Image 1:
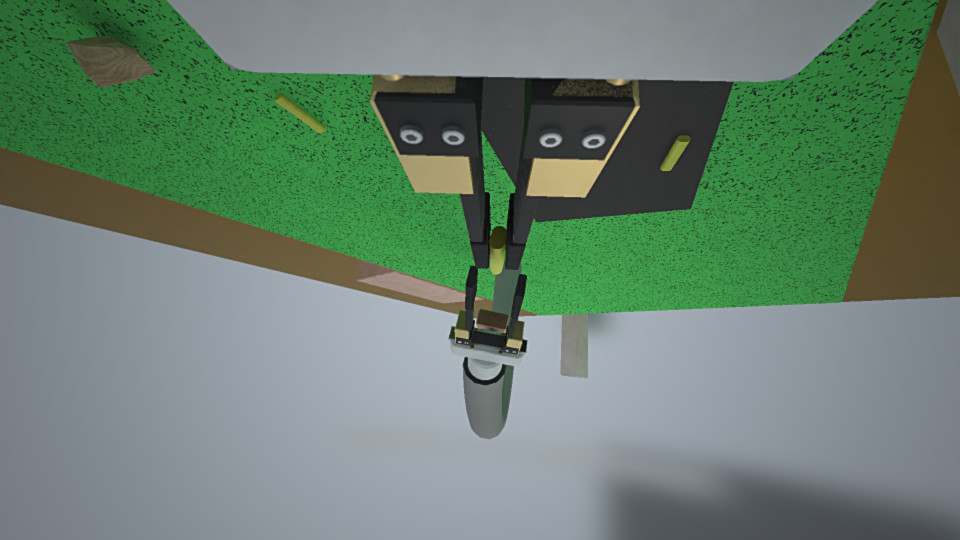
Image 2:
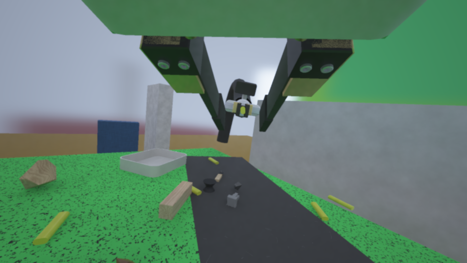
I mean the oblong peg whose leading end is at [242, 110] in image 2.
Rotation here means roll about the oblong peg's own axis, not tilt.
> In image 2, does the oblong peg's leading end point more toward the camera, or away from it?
Toward

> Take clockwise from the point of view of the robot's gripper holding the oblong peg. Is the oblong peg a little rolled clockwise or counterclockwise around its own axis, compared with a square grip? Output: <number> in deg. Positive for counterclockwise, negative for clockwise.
-12
